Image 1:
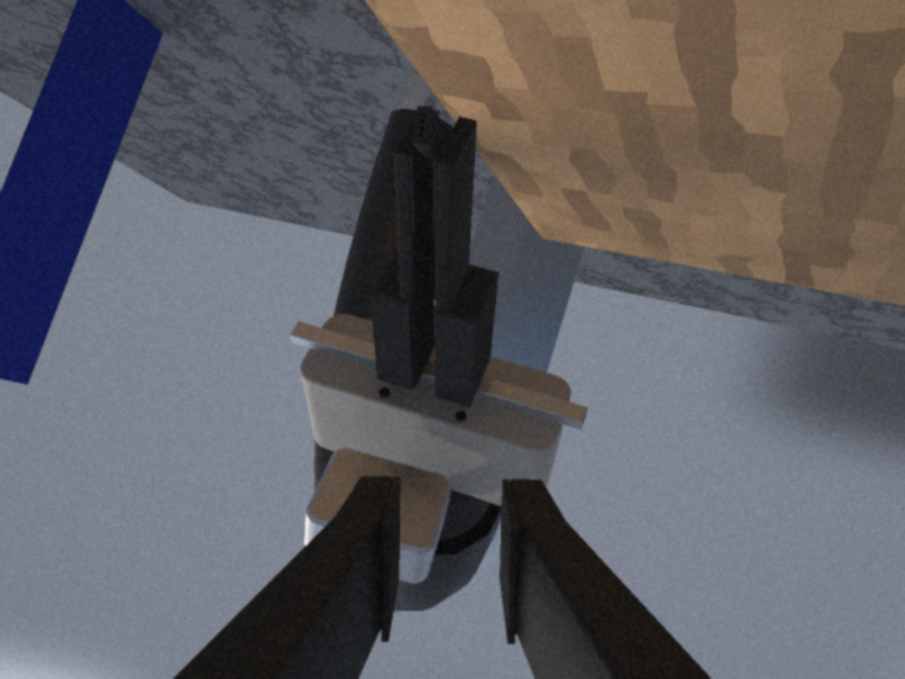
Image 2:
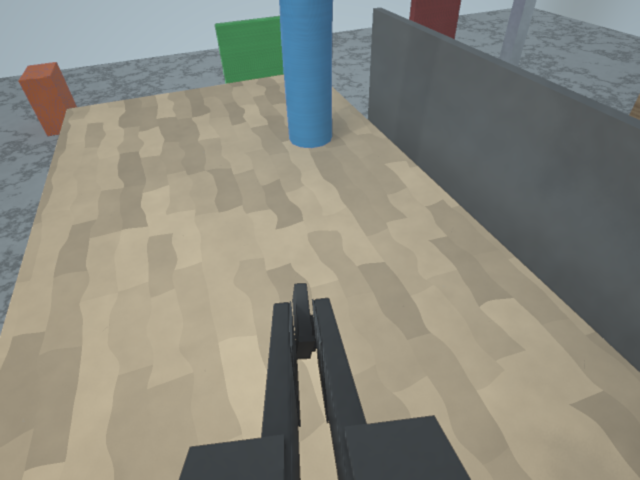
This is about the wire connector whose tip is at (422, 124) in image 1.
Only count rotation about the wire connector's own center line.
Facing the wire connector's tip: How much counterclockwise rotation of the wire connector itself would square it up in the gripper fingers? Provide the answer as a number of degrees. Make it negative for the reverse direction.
-8

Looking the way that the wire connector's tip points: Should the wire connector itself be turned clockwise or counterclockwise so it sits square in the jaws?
Counterclockwise

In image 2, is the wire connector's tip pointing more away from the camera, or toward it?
Away

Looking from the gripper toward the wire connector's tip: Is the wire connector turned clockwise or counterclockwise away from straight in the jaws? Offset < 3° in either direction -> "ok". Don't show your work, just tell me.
Clockwise
